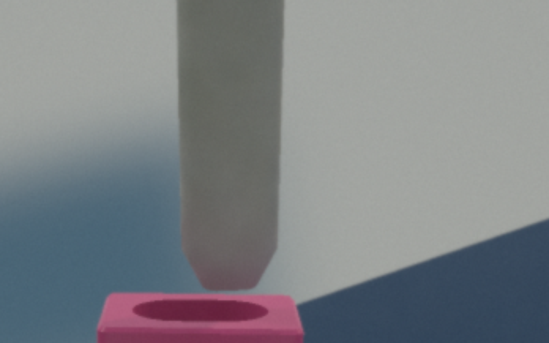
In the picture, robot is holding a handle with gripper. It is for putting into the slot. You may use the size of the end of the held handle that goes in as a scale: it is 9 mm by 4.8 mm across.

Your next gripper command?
Swing the handle's rear end 19 degrees away from the camera, pivoting on its leading end. Twist it 3 degrees clockwise, as seen from its rear end. Shift the handle 3 mm left. Then guide it straight in.

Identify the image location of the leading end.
(229, 282)

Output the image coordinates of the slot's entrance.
(200, 310)

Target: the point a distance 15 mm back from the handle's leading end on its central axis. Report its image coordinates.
(230, 137)

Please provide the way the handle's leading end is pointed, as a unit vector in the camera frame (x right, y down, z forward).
[0.02, 0.83, 0.56]

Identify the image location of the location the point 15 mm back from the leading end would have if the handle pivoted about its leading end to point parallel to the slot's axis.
(232, 122)

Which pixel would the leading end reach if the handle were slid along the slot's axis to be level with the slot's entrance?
(229, 310)

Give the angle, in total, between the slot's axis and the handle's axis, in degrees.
19
